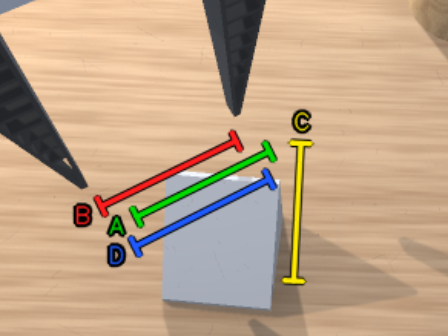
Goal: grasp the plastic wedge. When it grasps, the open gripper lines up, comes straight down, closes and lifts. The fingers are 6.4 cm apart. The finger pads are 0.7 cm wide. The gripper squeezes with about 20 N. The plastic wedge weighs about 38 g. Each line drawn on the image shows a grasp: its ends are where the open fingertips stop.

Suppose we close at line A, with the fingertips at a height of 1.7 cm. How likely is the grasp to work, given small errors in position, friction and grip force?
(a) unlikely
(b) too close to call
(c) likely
a
